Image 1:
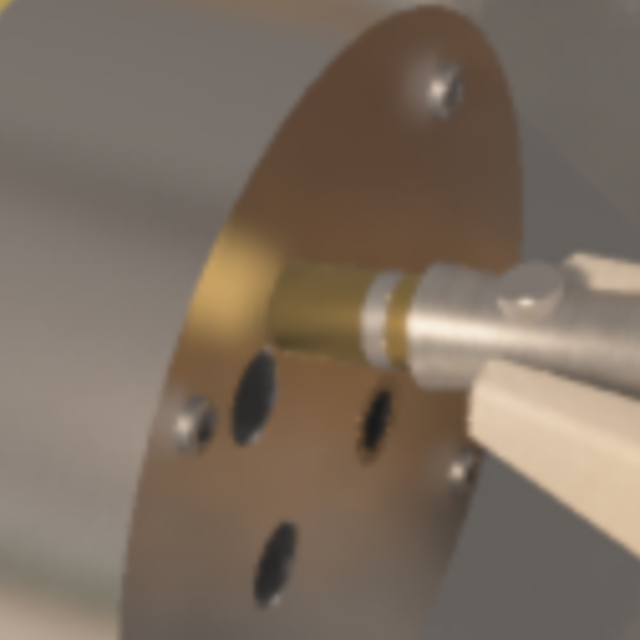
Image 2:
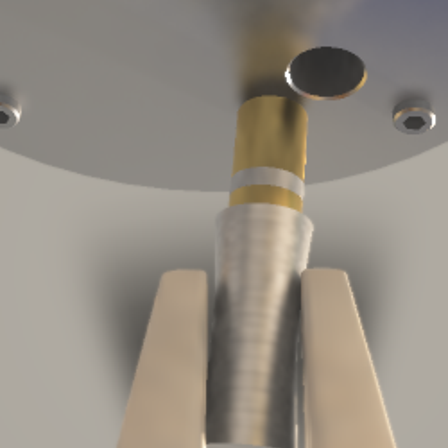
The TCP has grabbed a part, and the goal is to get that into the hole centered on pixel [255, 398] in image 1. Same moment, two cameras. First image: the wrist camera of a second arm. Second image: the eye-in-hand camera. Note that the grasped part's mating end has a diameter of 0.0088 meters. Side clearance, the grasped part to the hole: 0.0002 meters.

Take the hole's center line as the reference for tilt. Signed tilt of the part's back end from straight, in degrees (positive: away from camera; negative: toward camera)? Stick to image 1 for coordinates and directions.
-5°
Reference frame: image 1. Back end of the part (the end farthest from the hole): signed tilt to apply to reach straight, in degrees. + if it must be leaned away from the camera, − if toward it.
5°
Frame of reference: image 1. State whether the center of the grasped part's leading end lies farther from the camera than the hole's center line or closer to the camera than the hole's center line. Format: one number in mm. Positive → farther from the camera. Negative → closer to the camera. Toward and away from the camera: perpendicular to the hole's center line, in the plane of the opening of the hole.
0
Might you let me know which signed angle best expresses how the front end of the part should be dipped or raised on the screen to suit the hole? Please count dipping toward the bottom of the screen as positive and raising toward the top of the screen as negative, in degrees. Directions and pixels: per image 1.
-8°
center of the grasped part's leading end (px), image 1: x=289, y=308
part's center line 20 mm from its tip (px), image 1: x=480, y=331
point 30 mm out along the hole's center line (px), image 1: x=540, y=485
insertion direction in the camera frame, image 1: [-0.89, -0.32, 0.33]
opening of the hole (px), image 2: x=326, y=74
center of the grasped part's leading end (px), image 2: x=272, y=113
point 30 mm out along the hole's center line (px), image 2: x=329, y=291
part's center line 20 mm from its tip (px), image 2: x=261, y=260
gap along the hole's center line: 1 mm
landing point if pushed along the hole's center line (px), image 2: x=273, y=107
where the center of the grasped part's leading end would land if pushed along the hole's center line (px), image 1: x=280, y=305
